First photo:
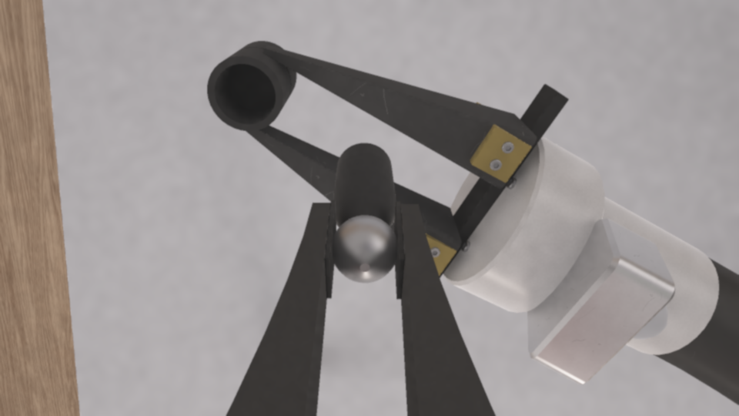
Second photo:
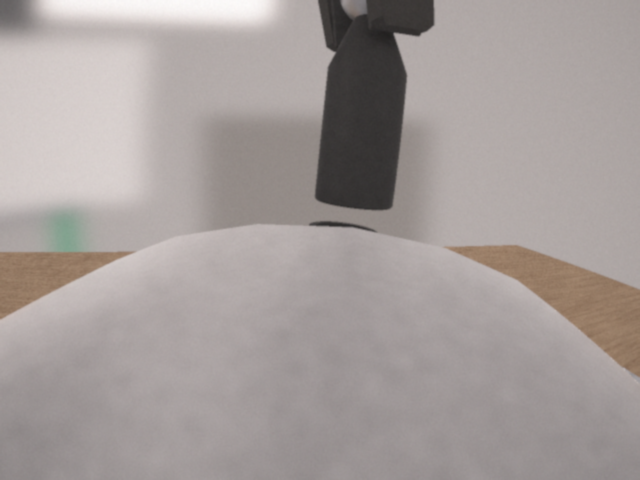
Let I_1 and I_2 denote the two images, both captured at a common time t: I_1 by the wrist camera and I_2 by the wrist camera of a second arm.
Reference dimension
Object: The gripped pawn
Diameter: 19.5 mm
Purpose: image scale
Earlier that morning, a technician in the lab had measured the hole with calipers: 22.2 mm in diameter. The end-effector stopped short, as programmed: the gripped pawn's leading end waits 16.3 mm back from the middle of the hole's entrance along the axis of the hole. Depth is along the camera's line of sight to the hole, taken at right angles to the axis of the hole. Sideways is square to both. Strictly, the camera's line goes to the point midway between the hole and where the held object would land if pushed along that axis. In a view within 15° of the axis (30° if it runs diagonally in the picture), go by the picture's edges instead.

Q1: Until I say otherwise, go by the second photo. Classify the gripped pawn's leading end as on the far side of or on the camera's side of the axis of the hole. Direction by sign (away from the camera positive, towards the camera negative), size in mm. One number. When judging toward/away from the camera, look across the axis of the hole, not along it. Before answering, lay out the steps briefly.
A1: The second photo: leading end at (353, 203), hole at (343, 228)
The first photo: leading end at (364, 168), hole at (245, 94)
Let g be the gap along the axis, d the offset away from the second photo's camera, and s the offset to the right in the second photo
s ≈ 2.0 mm
In the second photo it looks 6.6 mm out along the axis: 0.98 g + 0.19 d = 6.6
In the first photo it looks 46.3 mm across the axis (right is positive): -0.96 d - 0.29 s = 46.3
Solving: g = 16.2 mm, d = -48.8 mm
=> -48.8
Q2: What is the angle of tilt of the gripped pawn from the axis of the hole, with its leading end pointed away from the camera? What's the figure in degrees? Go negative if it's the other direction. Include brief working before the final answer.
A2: If it were straight, the gripped pawn would be seen about 83° from end-on
It's seen about 82° from end-on
Its back end leans 83 - 82 = 1° towards the camera, so its leading end points away from the camera
=> 1
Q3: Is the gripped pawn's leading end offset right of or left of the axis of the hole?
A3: Right
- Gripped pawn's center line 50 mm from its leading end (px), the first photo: (364, 239)
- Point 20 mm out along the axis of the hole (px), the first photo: (231, 109)
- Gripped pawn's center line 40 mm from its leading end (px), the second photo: (369, 45)
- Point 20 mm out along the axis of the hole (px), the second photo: (349, 178)
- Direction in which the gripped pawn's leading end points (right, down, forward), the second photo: [-0.10, 0.96, 0.25]
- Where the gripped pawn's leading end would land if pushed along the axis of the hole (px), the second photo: (345, 265)
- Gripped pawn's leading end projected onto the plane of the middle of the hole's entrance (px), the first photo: (364, 152)
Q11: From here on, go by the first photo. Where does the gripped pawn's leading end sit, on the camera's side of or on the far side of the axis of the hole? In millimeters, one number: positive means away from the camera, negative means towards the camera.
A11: 3.1
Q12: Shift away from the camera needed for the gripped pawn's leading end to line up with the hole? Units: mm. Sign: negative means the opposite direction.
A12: -3.1
